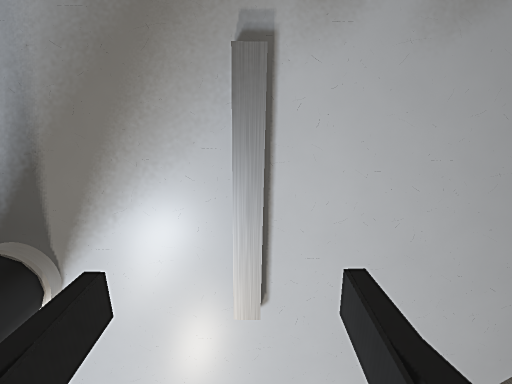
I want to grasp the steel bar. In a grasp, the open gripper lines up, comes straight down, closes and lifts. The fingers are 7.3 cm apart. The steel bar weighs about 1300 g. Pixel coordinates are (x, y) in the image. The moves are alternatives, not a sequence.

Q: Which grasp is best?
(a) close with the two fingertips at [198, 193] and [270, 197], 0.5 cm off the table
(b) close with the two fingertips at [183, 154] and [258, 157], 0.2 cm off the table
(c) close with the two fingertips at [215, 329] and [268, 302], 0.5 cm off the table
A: (a)
